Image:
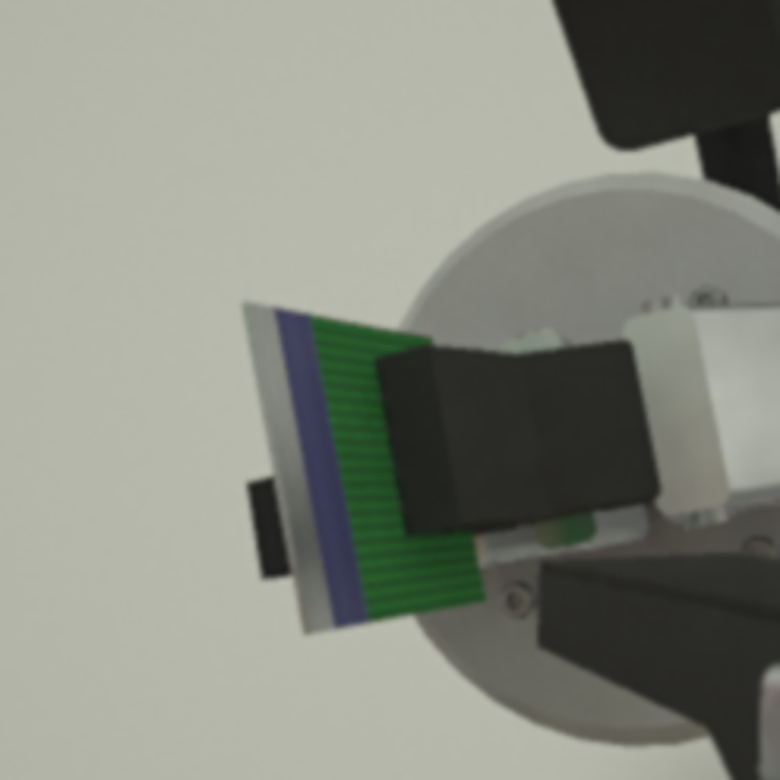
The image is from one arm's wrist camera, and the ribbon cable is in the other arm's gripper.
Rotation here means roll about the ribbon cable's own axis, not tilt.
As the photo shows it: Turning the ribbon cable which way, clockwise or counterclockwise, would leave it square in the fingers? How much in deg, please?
clockwise, 2°
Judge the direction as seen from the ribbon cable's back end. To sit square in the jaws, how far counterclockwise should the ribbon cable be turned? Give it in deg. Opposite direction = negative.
2
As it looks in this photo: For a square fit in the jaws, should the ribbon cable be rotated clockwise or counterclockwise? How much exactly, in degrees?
clockwise, 2°
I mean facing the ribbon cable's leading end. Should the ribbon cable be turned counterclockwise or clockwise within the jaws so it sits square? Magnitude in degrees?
clockwise, 2°
